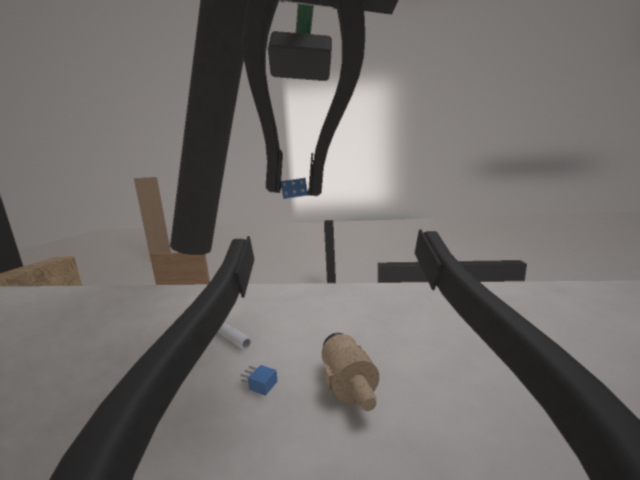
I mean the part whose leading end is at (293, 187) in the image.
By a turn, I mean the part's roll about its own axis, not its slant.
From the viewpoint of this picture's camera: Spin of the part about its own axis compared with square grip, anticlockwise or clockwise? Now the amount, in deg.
Anticlockwise, 13 deg
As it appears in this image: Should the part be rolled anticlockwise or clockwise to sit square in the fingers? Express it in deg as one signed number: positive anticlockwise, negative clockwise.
-13
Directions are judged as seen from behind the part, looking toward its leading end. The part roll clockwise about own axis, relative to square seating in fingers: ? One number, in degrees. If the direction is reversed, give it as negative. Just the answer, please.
13
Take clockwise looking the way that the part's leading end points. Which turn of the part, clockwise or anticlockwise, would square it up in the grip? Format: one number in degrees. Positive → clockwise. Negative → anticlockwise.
-13
